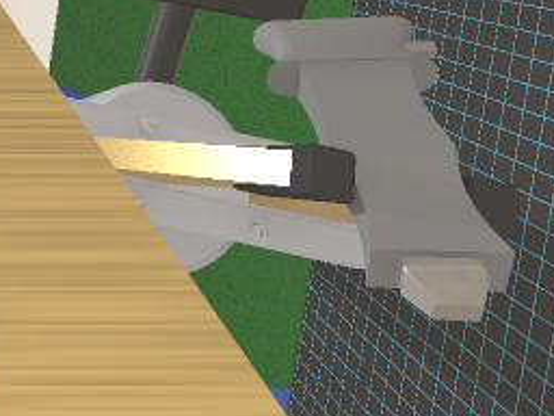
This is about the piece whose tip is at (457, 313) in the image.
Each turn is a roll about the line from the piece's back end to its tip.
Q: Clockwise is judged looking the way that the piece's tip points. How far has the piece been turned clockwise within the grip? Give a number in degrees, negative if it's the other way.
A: 17
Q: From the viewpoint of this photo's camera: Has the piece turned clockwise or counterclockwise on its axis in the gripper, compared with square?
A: counterclockwise
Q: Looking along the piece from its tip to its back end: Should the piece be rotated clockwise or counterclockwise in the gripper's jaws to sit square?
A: clockwise
